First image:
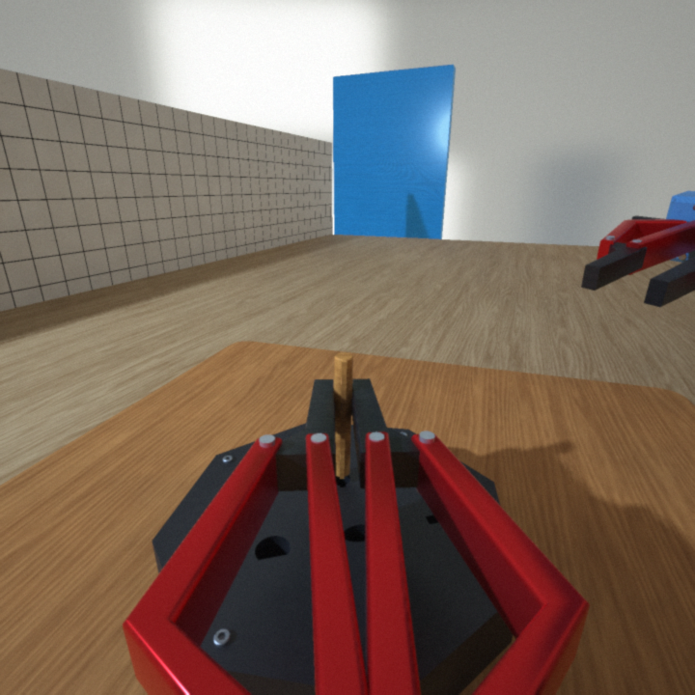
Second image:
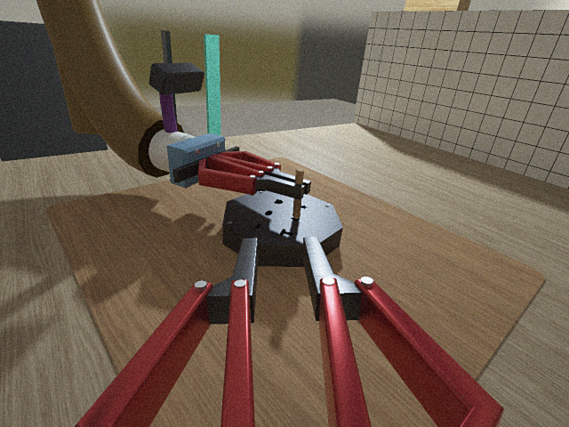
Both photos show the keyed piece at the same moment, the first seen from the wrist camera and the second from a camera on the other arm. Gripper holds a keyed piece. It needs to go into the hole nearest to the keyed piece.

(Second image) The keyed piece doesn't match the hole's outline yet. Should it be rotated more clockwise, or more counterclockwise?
It should be rotated more counterclockwise.
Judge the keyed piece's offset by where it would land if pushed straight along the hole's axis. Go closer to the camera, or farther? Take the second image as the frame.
Farther.
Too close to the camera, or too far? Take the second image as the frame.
Too close.
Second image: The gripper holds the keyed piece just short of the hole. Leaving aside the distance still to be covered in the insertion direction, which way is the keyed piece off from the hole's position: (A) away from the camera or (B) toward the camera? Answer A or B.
B
